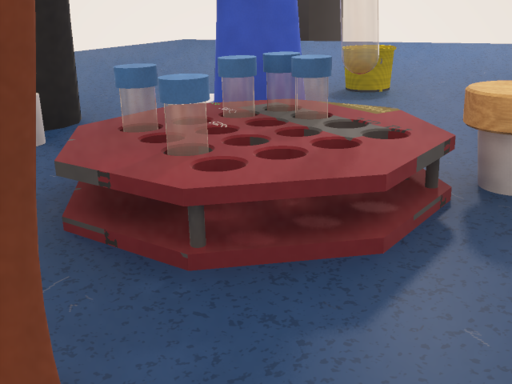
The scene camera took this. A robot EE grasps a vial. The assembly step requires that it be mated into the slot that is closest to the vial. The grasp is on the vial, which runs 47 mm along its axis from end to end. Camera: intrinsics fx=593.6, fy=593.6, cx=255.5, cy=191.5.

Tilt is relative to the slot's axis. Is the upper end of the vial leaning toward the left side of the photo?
Yes
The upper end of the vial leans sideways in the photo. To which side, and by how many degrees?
Left, 3°
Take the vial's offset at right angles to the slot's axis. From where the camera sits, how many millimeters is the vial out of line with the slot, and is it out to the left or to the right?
5.8 mm, to the right
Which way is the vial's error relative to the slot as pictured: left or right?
Right
